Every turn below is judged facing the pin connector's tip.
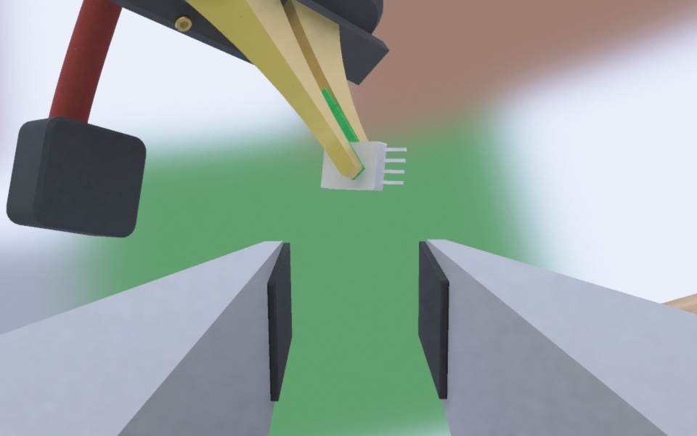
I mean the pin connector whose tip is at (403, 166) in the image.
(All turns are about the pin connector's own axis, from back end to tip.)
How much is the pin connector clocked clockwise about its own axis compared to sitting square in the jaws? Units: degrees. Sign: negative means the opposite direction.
-5
